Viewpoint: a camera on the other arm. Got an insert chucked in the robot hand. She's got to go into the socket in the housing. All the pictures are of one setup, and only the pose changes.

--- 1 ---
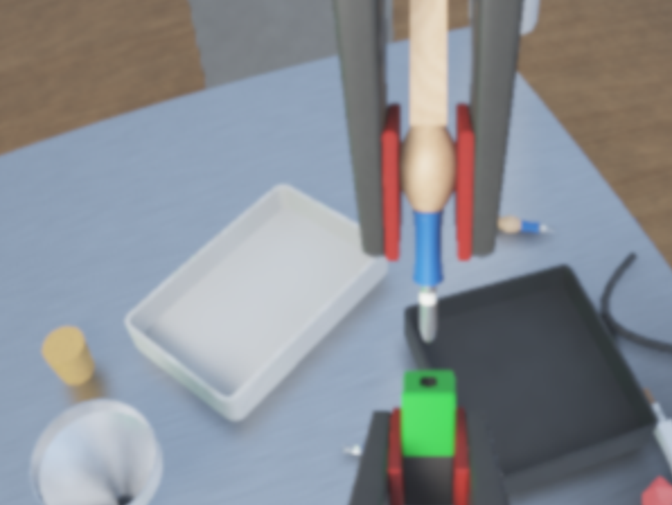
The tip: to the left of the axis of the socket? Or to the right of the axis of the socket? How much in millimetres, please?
0 mm

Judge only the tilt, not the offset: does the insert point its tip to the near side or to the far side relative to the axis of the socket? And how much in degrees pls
0°

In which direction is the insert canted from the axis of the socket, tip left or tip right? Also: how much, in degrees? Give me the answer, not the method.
0°

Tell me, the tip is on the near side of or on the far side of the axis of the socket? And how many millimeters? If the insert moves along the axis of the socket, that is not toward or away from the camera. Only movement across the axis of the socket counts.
0 mm
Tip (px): (428, 338)
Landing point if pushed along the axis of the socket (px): (428, 381)
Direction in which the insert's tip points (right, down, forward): [0.00, 0.93, 0.36]

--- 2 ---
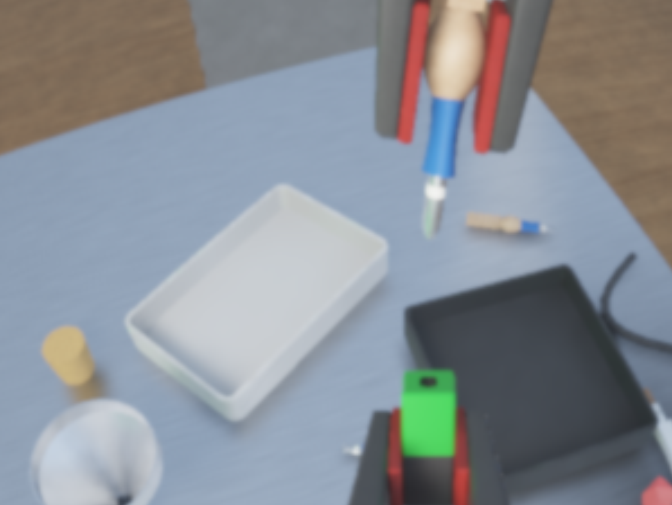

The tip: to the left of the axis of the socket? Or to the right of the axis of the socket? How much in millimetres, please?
0 mm

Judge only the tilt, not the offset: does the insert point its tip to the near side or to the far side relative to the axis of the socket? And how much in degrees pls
1° to the far side

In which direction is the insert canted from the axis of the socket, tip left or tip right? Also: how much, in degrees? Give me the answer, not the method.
7° left

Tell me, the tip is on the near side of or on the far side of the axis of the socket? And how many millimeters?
3 mm to the near side
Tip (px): (429, 237)
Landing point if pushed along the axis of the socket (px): (429, 387)
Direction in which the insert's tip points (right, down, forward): [-0.13, 0.92, 0.38]
